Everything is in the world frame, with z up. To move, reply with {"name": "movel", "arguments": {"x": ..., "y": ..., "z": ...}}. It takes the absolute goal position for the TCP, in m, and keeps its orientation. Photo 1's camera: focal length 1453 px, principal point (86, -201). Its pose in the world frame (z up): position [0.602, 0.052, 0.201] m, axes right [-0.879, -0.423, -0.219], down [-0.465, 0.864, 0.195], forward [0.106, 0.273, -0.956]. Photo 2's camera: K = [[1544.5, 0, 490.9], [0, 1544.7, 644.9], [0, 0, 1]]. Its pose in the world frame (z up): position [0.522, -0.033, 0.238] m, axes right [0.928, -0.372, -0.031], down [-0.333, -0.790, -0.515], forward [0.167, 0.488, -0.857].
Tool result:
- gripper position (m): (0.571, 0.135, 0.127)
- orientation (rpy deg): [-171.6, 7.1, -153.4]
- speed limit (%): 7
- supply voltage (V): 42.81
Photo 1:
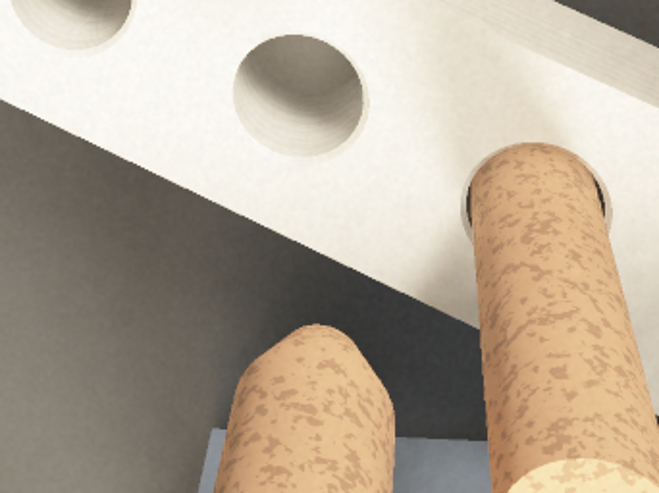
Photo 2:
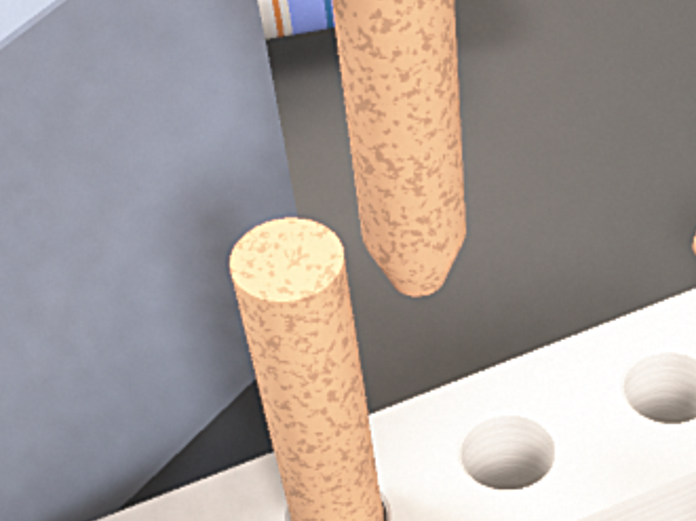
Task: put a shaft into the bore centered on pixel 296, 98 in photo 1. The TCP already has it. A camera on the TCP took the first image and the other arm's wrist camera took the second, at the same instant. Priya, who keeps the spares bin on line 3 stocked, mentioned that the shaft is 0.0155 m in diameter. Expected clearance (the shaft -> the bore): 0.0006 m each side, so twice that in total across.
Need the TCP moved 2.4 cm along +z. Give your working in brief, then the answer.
Now at (0.571, 0.135, 0.127)
Move by (0.000, 0.000, 0.024)
x: 0.571 + 0.000 = 0.571
y: 0.135 + 0.000 = 0.135
z: 0.127 + 0.024 = 0.151
So: {"name": "movel", "arguments": {"x": 0.571, "y": 0.135, "z": 0.151}}
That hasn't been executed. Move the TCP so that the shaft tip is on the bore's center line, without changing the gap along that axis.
{"name": "movel", "arguments": {"x": 0.582, "y": 0.126, "z": 0.127}}
